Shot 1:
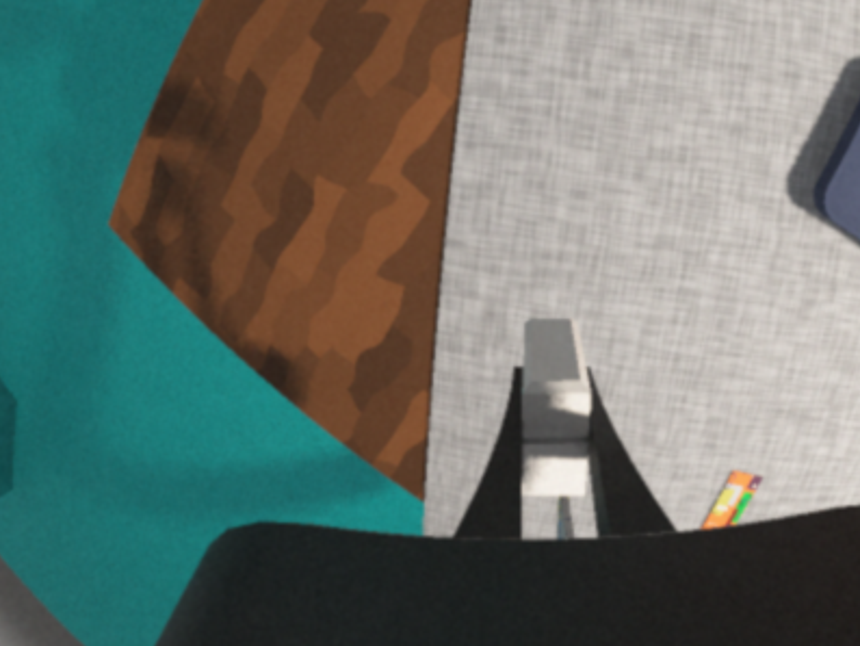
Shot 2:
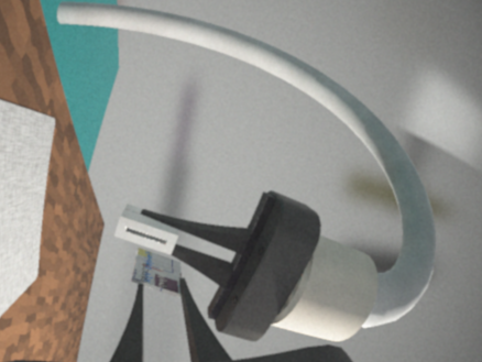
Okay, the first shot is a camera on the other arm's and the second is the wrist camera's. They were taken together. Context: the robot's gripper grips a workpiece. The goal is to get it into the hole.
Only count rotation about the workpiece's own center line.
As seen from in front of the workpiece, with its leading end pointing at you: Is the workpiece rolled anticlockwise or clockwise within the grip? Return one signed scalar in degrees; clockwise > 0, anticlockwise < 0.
-22
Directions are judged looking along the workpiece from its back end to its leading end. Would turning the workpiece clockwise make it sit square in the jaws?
No
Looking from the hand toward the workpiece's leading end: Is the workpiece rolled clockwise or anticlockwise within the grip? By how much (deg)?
Clockwise, 22°
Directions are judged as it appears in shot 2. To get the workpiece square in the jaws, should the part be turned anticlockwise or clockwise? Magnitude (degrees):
Anticlockwise, 22°
